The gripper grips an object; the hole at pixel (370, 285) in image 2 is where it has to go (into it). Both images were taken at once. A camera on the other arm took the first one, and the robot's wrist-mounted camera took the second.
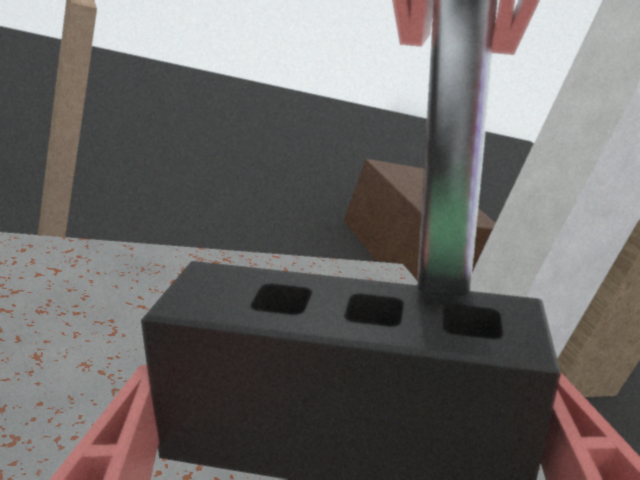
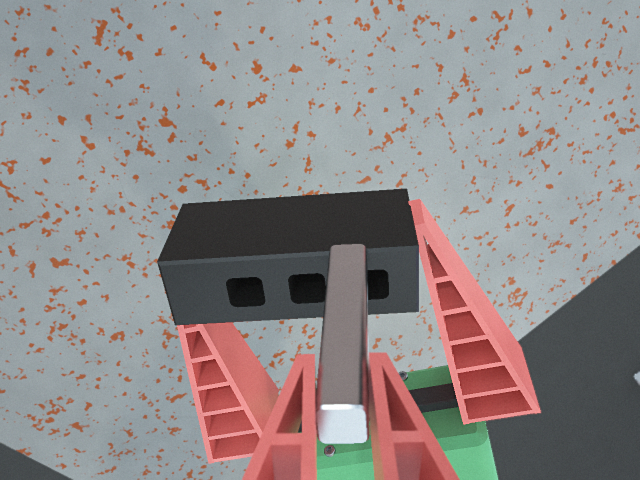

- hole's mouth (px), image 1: [472, 320]
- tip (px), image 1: [443, 283]
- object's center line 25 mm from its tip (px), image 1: [452, 167]
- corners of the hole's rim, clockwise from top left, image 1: [443, 302], [500, 309], [504, 340], [442, 333]
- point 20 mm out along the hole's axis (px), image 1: [486, 225]
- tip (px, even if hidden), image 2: [348, 259]
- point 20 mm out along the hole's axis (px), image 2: [373, 329]
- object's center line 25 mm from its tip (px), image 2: [346, 311]
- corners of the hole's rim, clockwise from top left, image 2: [350, 271], [388, 268], [389, 298], [352, 300]
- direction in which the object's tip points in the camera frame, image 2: [0.06, -0.50, 0.87]
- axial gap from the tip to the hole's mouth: 1.5 mm
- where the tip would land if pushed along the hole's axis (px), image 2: [348, 256]
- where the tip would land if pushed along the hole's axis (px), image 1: [442, 289]

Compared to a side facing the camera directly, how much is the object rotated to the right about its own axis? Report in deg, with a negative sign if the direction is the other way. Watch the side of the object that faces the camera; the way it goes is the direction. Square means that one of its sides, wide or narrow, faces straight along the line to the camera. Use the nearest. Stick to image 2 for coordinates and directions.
-6

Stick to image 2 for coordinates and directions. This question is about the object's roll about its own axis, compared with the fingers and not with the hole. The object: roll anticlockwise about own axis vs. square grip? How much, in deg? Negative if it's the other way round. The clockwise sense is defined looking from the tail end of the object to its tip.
4

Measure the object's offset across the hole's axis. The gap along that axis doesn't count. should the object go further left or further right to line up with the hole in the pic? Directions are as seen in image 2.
further right

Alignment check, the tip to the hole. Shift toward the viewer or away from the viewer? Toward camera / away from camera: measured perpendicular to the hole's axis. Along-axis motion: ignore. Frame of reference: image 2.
away

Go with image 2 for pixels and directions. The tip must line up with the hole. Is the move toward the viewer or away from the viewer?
away

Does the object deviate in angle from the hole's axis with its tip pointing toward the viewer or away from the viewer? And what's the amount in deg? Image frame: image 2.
3 degrees away

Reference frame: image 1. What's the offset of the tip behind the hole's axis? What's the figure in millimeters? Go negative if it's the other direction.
10.3

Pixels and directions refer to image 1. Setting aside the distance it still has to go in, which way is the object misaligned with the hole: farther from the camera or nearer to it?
Farther

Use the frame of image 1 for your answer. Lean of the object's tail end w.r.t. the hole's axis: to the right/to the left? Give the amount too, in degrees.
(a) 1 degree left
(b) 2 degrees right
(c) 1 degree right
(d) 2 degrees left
d

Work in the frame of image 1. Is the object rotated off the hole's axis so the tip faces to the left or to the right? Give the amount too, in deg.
2 degrees right
